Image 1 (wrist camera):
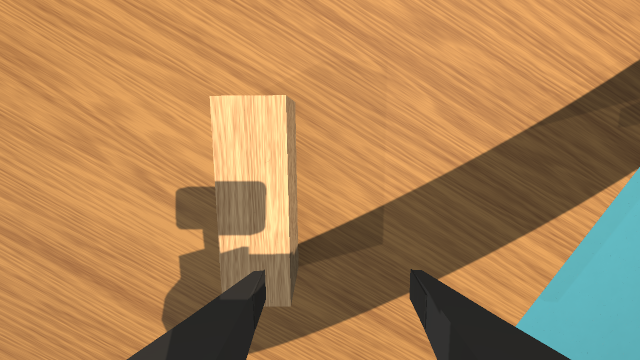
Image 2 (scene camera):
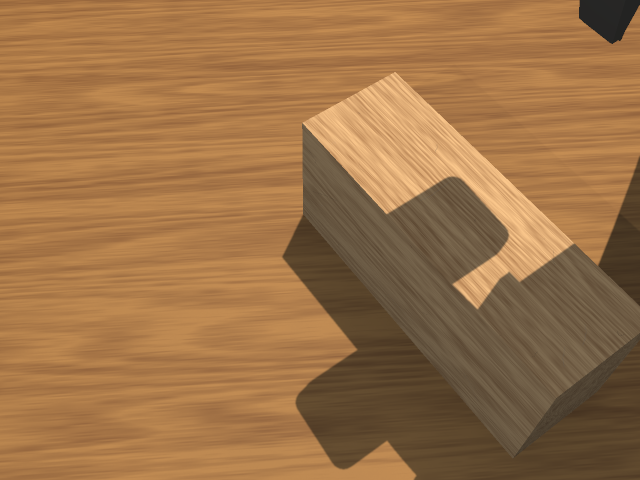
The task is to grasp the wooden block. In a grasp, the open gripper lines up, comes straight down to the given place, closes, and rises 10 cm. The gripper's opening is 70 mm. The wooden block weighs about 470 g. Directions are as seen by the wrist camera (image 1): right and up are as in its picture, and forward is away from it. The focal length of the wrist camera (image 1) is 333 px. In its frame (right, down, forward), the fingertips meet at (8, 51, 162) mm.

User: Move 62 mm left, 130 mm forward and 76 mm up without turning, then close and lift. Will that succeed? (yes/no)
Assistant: yes
